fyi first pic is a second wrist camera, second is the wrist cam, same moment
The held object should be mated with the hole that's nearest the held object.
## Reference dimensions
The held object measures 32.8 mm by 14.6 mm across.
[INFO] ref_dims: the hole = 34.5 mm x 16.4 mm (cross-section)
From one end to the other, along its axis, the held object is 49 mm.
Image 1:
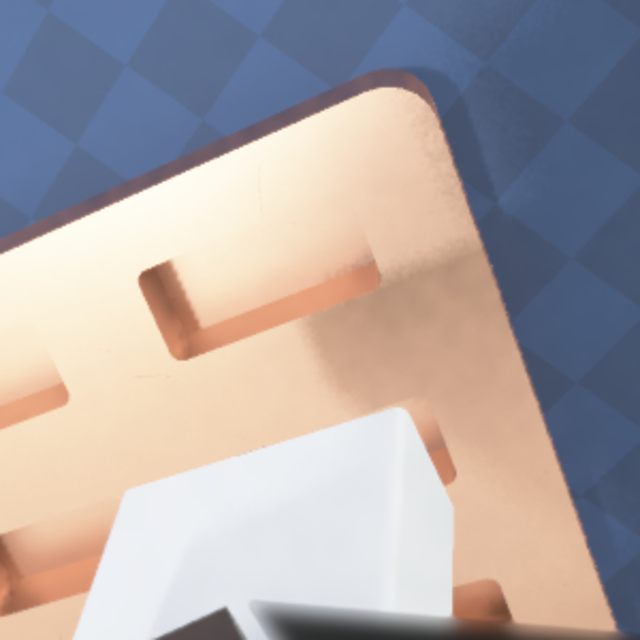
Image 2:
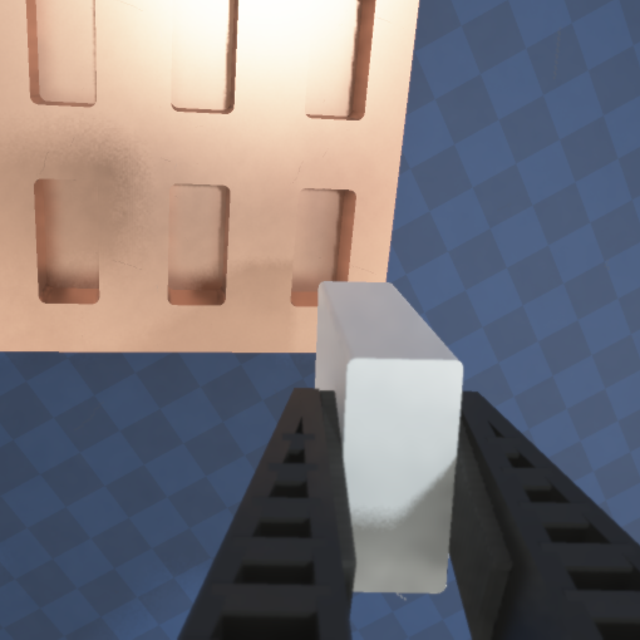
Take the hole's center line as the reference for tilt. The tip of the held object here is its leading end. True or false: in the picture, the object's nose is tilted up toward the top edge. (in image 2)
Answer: False
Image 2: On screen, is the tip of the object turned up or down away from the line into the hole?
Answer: down
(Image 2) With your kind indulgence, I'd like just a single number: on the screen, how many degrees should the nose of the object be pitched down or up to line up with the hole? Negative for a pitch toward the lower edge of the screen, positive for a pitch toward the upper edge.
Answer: +6.7°
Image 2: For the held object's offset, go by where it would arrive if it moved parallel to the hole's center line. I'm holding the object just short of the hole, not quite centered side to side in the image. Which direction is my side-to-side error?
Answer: Leftward.
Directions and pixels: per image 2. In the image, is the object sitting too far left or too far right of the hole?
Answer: Left
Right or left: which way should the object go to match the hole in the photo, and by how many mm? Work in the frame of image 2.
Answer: Right, 7.2 mm
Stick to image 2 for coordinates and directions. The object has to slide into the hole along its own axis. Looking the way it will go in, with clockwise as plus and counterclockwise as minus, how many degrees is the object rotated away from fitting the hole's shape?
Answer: -1.9°
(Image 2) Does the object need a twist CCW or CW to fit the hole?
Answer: It needs a 1.9° twist CW.
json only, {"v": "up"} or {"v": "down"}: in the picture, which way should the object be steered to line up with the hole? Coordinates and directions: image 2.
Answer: {"v": "up"}
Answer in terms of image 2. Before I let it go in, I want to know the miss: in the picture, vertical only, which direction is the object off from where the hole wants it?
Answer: Down
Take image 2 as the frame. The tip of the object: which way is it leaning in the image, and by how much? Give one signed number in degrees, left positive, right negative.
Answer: -7.4°
